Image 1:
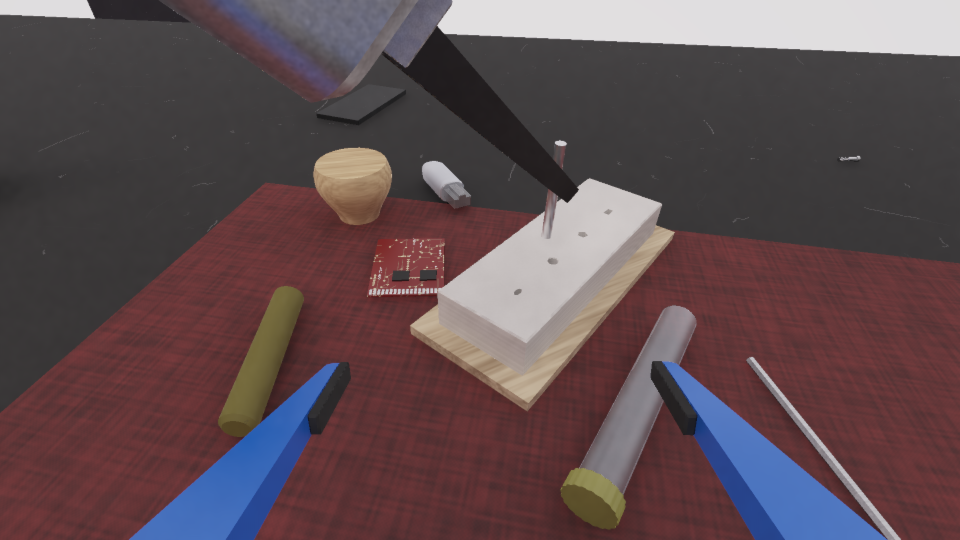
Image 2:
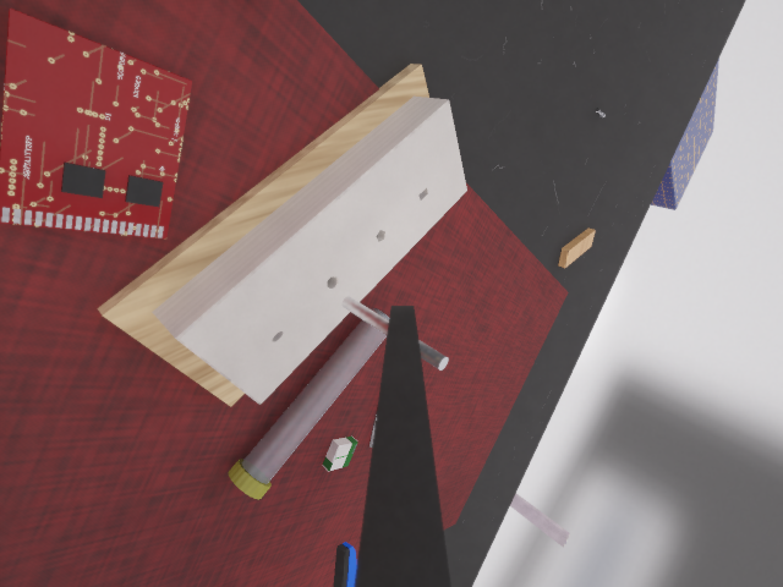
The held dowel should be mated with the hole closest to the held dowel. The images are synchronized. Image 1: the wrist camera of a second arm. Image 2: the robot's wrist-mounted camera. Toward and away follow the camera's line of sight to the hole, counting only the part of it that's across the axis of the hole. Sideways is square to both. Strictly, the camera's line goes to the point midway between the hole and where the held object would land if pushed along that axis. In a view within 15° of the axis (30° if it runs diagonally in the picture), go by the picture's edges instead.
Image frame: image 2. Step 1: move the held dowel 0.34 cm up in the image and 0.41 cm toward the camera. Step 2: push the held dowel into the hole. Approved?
Not yet. That move goes the wrong way. Move the held dowel 0.34 cm up in the image and 0.41 cm away from the camera. Then push it straight in.
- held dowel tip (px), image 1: (546, 236)
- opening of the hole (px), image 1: (552, 260)
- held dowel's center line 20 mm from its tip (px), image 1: (552, 196)
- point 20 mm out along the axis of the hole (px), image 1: (558, 224)
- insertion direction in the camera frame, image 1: [-0.02, 0.78, 0.63]
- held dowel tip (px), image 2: (346, 302)
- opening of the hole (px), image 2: (332, 282)
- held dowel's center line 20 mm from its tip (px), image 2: (386, 327)
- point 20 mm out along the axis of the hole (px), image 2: (367, 302)
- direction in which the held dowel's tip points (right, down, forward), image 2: [-0.72, -0.39, 0.58]
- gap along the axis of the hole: 1.50 cm
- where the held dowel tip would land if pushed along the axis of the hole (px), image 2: (321, 286)
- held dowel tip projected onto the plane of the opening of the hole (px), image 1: (542, 263)
